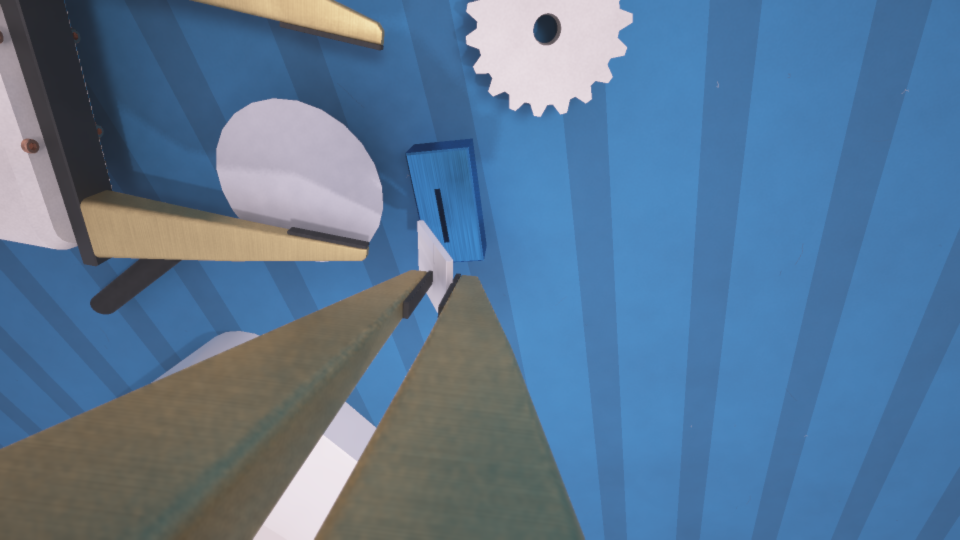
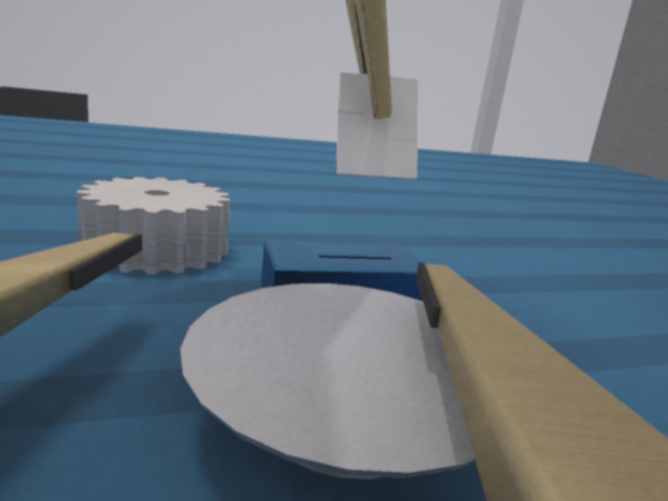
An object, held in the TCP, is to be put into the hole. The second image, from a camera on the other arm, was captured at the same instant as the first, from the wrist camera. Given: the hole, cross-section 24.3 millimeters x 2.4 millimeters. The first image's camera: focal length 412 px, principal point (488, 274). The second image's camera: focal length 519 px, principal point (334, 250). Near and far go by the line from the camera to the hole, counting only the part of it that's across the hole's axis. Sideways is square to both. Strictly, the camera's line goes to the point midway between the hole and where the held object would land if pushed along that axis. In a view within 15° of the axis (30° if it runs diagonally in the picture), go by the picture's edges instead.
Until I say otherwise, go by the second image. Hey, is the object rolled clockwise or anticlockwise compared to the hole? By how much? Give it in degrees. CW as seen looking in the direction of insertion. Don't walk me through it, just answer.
10.2 degrees clockwise
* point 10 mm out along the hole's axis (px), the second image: (359, 227)
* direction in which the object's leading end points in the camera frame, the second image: [-0.04, 0.98, -0.17]
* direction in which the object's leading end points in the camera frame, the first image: [-0.40, -0.47, 0.79]
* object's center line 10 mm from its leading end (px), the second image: (377, 145)
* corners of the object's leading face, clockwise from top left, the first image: (417, 220), (423, 220), (424, 278), (419, 279)
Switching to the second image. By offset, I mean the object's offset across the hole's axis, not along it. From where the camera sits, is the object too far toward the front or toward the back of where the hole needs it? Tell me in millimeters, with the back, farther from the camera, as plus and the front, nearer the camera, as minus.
-2.5 mm
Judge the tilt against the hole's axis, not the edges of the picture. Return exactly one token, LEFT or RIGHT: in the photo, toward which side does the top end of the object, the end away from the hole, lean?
LEFT
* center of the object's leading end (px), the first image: (420, 250)
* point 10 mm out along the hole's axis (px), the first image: (437, 226)
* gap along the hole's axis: 26.7 mm
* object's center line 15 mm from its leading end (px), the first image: (433, 269)
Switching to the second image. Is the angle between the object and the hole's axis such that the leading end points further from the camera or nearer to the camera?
nearer
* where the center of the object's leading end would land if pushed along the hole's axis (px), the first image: (435, 221)
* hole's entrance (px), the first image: (442, 216)
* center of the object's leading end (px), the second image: (376, 177)
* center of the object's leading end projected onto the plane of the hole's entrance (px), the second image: (364, 261)
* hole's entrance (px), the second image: (355, 257)
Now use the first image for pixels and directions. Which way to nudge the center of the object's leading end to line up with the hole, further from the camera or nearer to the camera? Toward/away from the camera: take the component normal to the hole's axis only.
nearer
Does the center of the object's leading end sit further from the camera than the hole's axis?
yes
